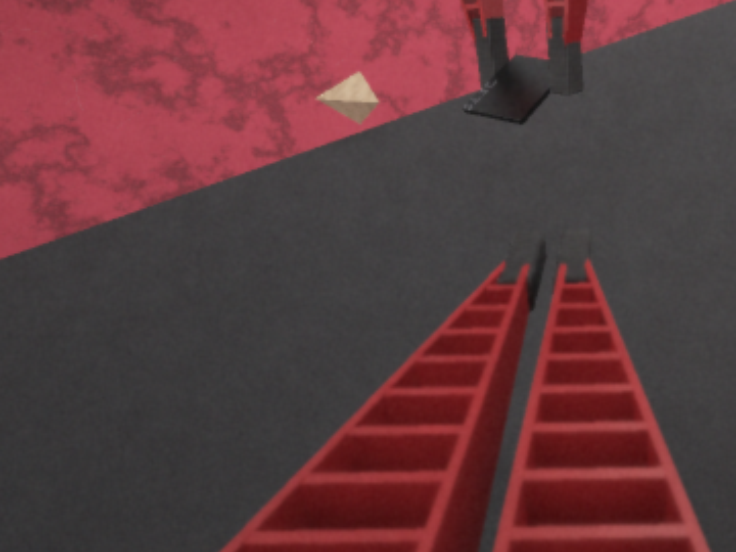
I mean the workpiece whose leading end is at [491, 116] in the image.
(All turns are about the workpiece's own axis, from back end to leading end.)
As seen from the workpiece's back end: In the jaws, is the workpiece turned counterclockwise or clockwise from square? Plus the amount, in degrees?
Counterclockwise, 7 deg
